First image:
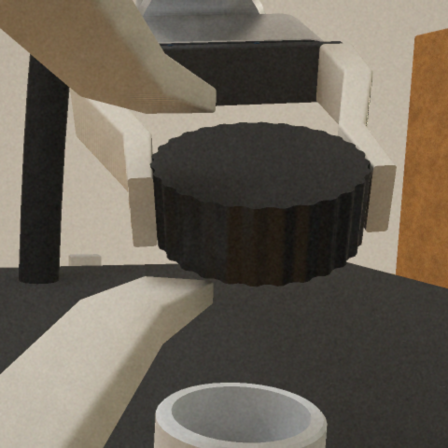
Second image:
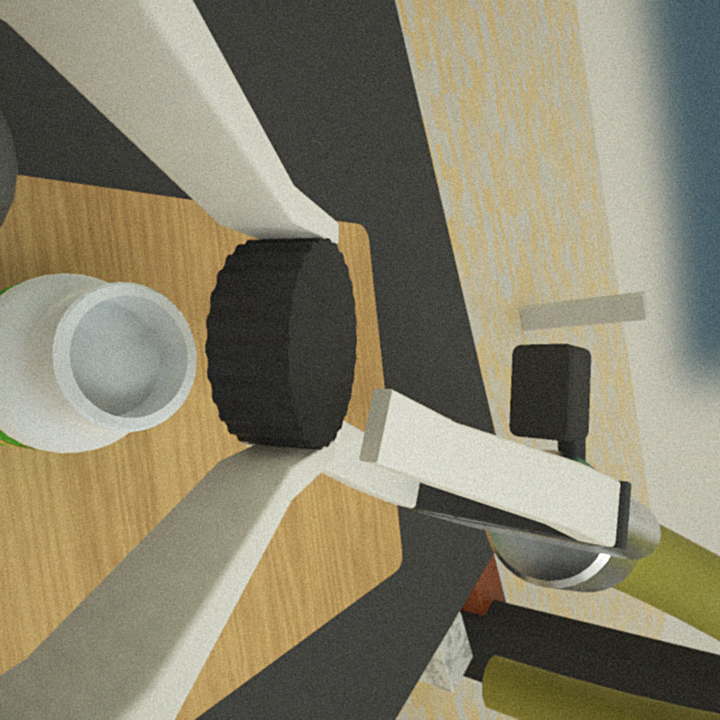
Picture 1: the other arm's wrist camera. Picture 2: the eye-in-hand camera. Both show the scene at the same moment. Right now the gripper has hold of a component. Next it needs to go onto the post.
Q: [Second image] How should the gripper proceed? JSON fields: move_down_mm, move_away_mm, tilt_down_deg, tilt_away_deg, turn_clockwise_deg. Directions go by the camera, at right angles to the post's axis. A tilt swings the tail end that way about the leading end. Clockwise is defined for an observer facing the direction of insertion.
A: {"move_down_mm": 0.0, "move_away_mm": -6.8, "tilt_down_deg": -7, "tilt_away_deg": -23, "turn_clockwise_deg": 0}
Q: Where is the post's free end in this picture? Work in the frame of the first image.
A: (241, 411)
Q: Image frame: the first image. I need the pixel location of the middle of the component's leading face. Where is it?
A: (258, 228)
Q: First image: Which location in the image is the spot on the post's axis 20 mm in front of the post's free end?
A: (245, 339)
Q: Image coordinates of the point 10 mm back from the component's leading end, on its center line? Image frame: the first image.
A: (259, 192)
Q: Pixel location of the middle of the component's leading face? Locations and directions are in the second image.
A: (259, 342)
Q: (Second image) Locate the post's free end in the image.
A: (133, 356)
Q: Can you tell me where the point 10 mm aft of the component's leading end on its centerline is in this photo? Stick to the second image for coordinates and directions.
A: (295, 343)
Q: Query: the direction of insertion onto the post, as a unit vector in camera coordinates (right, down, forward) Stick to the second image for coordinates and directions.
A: [-0.78, 0.05, 0.63]
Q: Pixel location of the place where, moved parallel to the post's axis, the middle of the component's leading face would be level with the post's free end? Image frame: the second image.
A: (154, 354)
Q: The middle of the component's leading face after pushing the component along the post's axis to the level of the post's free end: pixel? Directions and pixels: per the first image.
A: (246, 421)
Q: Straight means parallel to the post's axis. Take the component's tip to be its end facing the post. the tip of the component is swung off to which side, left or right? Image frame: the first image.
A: right
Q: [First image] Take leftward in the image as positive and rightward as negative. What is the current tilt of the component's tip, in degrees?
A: -2°
